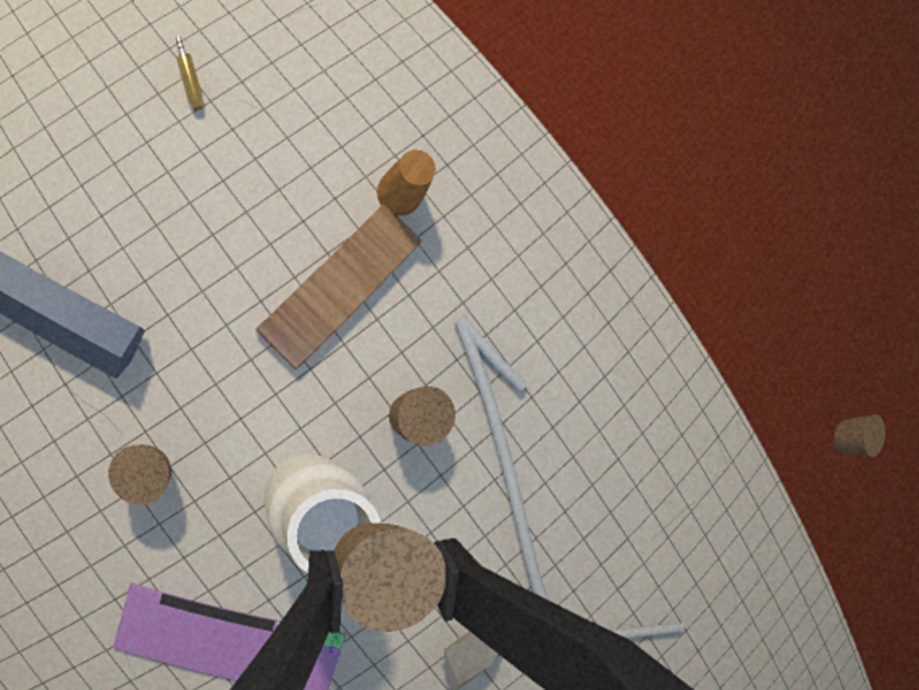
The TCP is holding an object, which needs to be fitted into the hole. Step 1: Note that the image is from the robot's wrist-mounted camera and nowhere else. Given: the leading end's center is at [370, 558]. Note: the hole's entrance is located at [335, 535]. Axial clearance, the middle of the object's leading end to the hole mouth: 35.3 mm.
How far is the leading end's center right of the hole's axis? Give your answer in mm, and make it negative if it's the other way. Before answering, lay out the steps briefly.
Leading end at [370, 558], hole at [335, 535]
Gap along the axis ≈ 35.3 mm
Pushed straight in, it lands at [350, 535]
Its miss has a component of 15.7 px right
Scale that way ≈ 2.93 px/mm
Offset = 15.7 / 2.93 = 5.4 mm
Final answer: 5.4
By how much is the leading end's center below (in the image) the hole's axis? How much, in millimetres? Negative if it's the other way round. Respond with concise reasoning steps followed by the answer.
Leading end at [370, 558], hole at [335, 535]
Gap along the axis ≈ 35.3 mm
Pushed straight in, it lands at [350, 535]
Its miss has a component of 1.4 px down in the image
Scale that way ≈ 2.79 px/mm
Offset = 1.4 / 2.79 = 0.5 mm
Final answer: 0.5
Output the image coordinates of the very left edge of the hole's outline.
[296, 536]
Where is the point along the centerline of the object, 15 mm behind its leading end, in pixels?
[381, 569]
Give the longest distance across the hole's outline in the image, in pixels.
77 px
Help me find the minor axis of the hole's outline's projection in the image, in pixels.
71 px
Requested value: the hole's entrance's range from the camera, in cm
23.1 cm
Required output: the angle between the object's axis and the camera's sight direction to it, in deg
16°
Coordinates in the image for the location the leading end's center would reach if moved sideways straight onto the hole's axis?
[351, 558]
